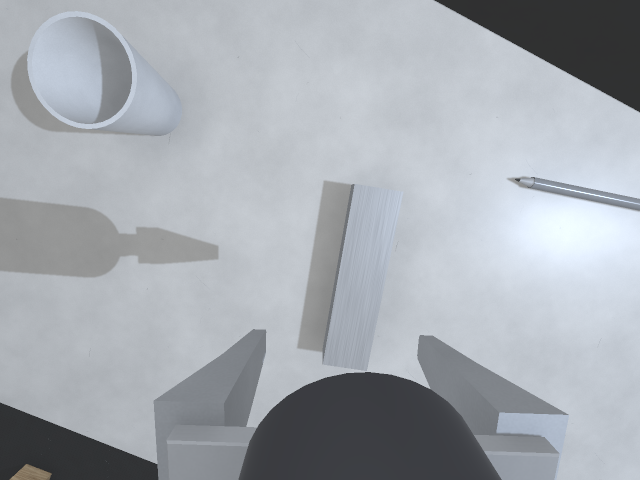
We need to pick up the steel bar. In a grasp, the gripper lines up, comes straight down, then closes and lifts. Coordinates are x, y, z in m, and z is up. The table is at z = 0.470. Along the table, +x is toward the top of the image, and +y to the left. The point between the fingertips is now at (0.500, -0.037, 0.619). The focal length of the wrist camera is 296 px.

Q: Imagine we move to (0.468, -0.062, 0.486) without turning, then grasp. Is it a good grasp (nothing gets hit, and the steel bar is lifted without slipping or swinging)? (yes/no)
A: no
